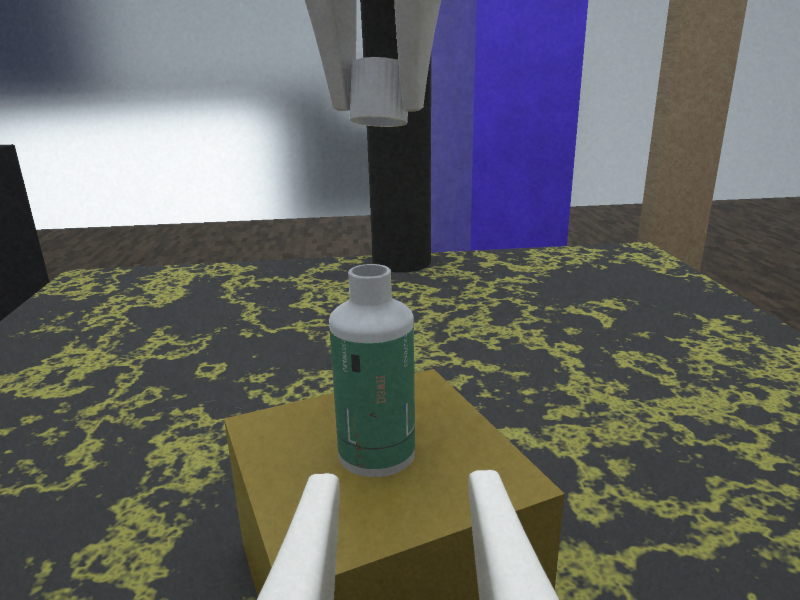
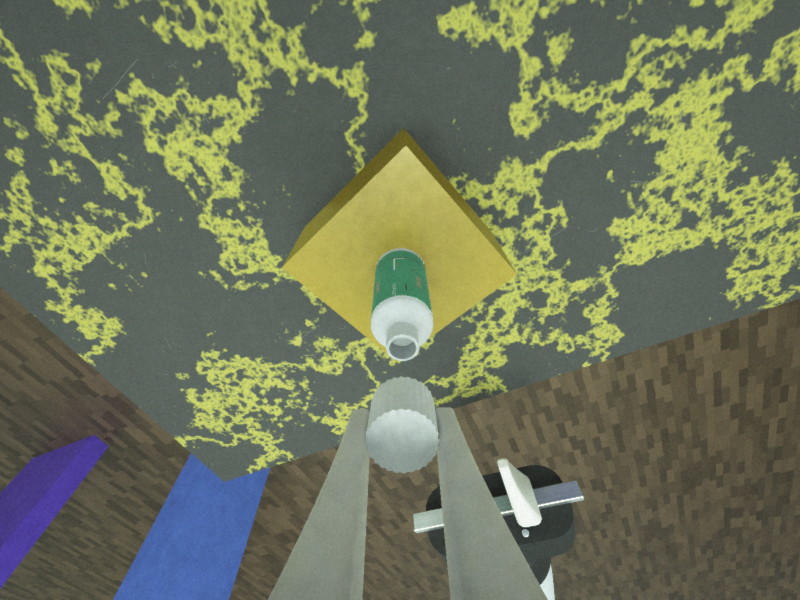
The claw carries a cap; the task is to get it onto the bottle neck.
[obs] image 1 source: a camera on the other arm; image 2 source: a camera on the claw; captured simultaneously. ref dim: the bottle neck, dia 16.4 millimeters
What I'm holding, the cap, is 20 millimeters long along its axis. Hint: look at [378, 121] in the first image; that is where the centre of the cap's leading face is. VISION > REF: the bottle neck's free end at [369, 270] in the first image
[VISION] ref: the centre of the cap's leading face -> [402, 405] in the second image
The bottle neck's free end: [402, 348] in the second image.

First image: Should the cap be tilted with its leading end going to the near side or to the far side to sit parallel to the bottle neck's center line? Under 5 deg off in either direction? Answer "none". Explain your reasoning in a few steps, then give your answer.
If it were straight, the cap would be seen about 84° from end-on
It's seen about 100° from end-on
Its tail end leans 100 - 84 = 16° to the far side, so its leading end points to the near side
=> Far side
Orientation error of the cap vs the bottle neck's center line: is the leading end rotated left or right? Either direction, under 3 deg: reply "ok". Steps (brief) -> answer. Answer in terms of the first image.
Leading end at [378, 121]
20 mm back along its center line: [381, 66]
If it were straight, that would be at [376, 64]
The difference has a component of 4.4 px right
At about 2.72 px/mm, that's 4.4 / 2.72 = 1.6 mm
Its tail end leans asin(1.6 / 20) = 5° that way, so its leading end points left
=> Left
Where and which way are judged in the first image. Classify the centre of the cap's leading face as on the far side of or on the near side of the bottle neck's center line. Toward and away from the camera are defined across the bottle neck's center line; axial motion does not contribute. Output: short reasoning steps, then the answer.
The first image: leading end at [378, 121], bottle neck at [369, 270]
The second image: leading end at [402, 405], bottle neck at [402, 348]
Let g be the gap along the axis, d the offset away from the first image's camera, and s the offset to the right in the first image
s ≈ 5.5 mm
In the first image it looks 55.8 mm out along the axis: 0.94 g + 0.33 d = 55.8
In the second image it looks 19.5 mm out along the axis: 0.62 g - 0.74 d - 0.27 s = 19.5
Solving: g = 53.6 mm, d = 16.5 mm
=> Far side
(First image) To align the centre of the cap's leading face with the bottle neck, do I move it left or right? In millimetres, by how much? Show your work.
Leading end at [378, 121], bottle neck at [369, 270]
Gap along the axis ≈ 53.3 mm
Pushed straight on, it lands at [382, 256]
Its miss has a component of 13.8 px right
Scale that way ≈ 2.52 px/mm
Offset = 13.8 / 2.52 = 5.5 mm
=> 5.5 mm left
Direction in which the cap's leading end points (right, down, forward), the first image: [-0.05, 0.99, 0.11]
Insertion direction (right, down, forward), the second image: [-0.01, -0.52, 0.86]
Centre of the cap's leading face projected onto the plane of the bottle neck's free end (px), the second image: [400, 318]
